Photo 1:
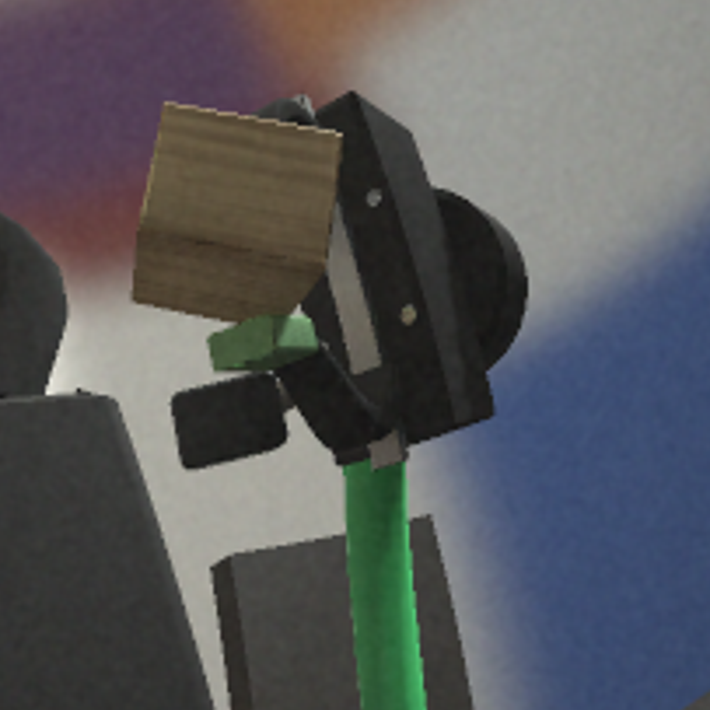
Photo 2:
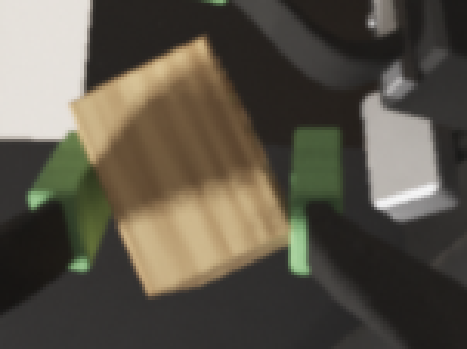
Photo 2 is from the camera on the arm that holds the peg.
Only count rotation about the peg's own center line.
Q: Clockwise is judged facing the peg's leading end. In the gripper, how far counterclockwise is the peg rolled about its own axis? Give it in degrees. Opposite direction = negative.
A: -25
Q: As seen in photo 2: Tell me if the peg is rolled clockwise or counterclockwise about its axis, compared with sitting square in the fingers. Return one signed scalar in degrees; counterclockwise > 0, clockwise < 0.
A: +25
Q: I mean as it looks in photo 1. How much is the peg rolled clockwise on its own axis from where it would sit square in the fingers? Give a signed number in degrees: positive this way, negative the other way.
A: +25
